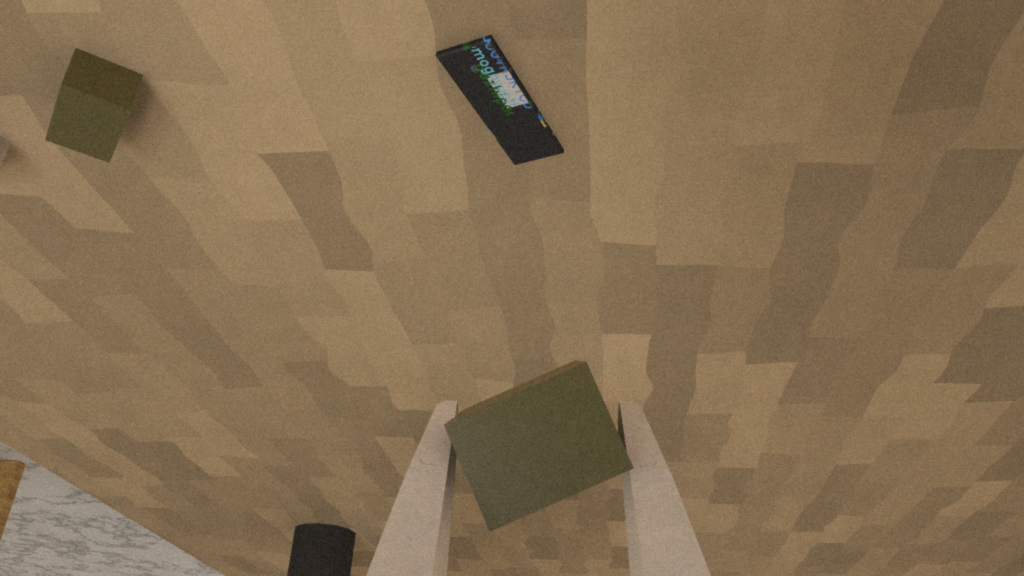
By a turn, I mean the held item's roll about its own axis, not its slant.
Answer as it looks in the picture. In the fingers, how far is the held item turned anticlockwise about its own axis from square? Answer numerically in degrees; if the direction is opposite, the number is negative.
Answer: +23.8

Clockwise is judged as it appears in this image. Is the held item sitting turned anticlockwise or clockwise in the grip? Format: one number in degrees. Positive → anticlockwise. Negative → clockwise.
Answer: +23.8
